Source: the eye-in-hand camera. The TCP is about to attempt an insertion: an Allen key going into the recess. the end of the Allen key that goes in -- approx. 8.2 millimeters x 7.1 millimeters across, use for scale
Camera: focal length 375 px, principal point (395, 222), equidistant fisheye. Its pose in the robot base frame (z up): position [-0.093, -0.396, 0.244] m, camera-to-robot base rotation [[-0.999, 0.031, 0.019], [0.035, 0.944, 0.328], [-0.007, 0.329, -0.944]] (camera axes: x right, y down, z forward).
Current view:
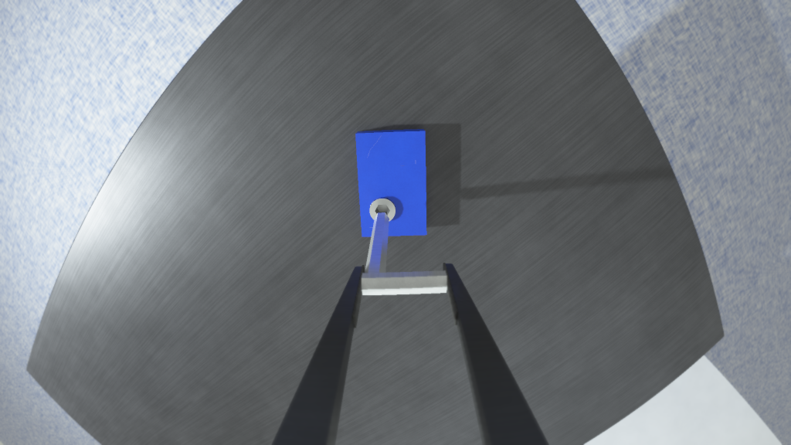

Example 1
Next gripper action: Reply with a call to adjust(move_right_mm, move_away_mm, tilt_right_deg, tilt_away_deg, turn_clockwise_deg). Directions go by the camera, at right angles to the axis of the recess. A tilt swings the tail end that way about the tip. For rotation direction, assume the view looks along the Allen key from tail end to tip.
adjust(-0.2, -0.1, 0, 0, 0)

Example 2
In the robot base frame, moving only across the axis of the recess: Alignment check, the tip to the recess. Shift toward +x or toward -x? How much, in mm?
0 mm

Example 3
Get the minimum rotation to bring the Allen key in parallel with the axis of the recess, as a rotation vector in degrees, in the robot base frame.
[0, 0, 0]

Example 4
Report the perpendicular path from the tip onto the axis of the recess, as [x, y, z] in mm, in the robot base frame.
[0.2, -0.1, 0.0]

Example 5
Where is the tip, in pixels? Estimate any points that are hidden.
(381, 218)

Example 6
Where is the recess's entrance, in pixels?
(382, 210)

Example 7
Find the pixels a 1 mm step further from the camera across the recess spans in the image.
1.6

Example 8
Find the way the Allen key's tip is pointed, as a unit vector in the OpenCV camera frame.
[0.01, -0.33, 0.94]

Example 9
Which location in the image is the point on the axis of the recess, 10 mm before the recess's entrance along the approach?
(381, 216)

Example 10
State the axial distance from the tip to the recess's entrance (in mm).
14

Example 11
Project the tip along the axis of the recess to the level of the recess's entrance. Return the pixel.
(382, 211)

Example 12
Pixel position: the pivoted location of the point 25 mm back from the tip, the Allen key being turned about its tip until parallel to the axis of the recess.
(379, 234)

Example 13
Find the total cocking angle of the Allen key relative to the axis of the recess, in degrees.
0

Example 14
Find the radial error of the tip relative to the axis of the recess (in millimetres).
0
